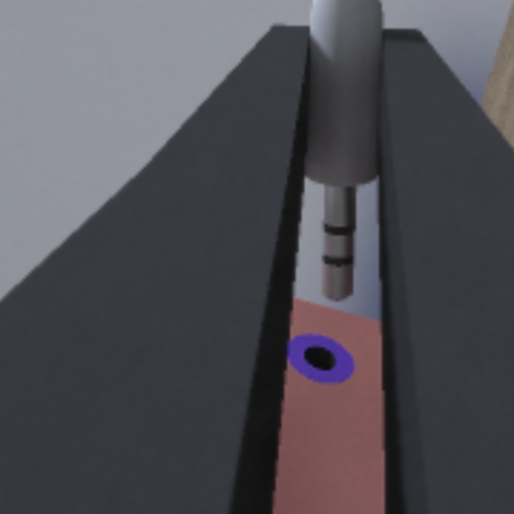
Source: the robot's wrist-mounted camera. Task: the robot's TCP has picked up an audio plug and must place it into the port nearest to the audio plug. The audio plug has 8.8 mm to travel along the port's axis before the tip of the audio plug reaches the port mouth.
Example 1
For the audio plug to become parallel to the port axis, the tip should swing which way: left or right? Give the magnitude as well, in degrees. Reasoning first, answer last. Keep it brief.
Tip at (337, 296)
30 mm back along its center line: (346, 31)
If it were straight, that would be at (422, 68)
The difference has a component of 85.6 px left
At about 9.49 px/mm, that's 85.6 / 9.49 = 9.0 mm
Its back end leans asin(9.0 / 30) = 17° that way, so its tip points right
=> 17 degrees left
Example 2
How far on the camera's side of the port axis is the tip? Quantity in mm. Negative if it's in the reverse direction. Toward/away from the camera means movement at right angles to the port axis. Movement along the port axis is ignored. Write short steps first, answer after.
Tip at (337, 296), port at (320, 358)
Gap along the axis ≈ 8.8 mm
Pushed straight in, it lands at (314, 357)
Its miss has a component of 1.3 px towards the camera
Scale that way ≈ 5.67 px/mm
Offset = 1.3 / 5.67 = 0.2 mm
=> 0.2
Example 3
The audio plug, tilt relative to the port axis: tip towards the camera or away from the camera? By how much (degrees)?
11 degrees towards
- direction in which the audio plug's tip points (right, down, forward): [-0.04, 0.99, 0.16]
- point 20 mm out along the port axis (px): (373, 216)
